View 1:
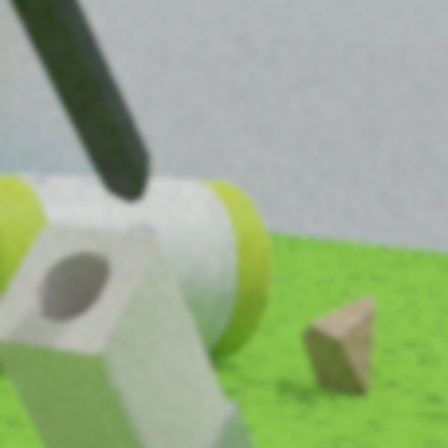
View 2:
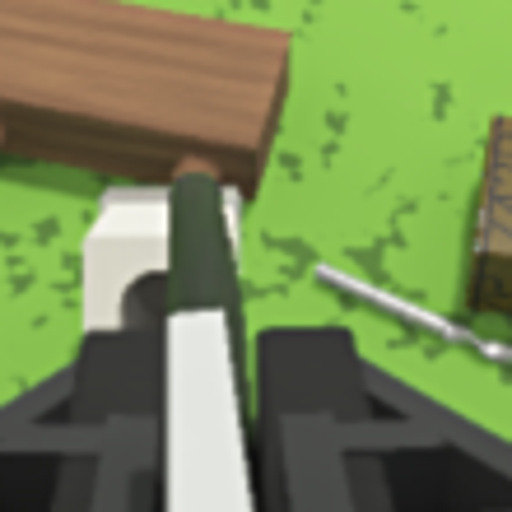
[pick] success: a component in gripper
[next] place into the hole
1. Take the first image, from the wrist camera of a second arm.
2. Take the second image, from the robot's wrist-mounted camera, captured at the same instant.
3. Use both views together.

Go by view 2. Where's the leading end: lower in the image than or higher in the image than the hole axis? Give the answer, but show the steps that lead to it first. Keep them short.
Leading end at (196, 202), hole at (161, 319)
Gap along the axis ≈ 4.3 mm
Pushed straight in, it lands at (196, 198)
Its miss has a component of 121.5 px up in the image
Scale that way ≈ 7.96 px/mm
Offset = 121.5 / 7.96 = 15.3 mm
Answer: Higher
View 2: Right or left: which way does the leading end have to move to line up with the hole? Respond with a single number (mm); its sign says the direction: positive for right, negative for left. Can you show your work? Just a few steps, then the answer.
Leading end at (196, 202), hole at (161, 319)
Gap along the axis ≈ 4.3 mm
Pushed straight in, it lands at (196, 198)
Its miss has a component of 35.1 px right
Scale that way ≈ 8.25 px/mm
Offset = 35.1 / 8.25 = 4.3 mm
Answer: -4.3
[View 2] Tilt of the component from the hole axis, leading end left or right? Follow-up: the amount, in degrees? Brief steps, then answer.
Leading end at (196, 202)
50 mm back along its center line: (206, 313)
If it were straight, that would be at (189, 257)
The difference has a component of 17.3 px right
At about 11.84 px/mm, that's 17.3 / 11.84 = 1.5 mm
Its tail end leans asin(1.5 / 50) = 2° that way, so its leading end points left
Answer: Left, 2°
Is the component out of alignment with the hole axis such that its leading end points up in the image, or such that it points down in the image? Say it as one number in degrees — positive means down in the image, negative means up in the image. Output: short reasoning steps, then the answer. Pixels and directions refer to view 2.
Leading end at (196, 202)
50 mm back along its center line: (206, 313)
If it were straight, that would be at (189, 257)
The difference has a component of 56.4 px down in the image
At about 11.36 px/mm, that's 56.4 / 11.36 = 5.0 mm
Its tail end leans asin(5.0 / 50) = 6° that way, so its leading end points up in the image
Answer: -6
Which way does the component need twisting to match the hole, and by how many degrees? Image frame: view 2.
Clockwise, 6°
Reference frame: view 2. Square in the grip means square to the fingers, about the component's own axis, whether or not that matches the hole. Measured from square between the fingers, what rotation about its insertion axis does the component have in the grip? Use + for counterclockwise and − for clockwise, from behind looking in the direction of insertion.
6°
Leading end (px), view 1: (135, 188)
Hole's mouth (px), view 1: (72, 286)
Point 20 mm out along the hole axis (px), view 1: (25, 185)
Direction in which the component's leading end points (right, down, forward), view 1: [0.31, 0.56, 0.77]
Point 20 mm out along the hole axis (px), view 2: (155, 351)
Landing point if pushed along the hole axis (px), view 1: (143, 210)
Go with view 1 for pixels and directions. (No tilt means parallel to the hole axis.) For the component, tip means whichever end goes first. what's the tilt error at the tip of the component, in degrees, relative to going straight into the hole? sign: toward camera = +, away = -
-5°
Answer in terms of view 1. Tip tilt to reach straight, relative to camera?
5° toward the camera.
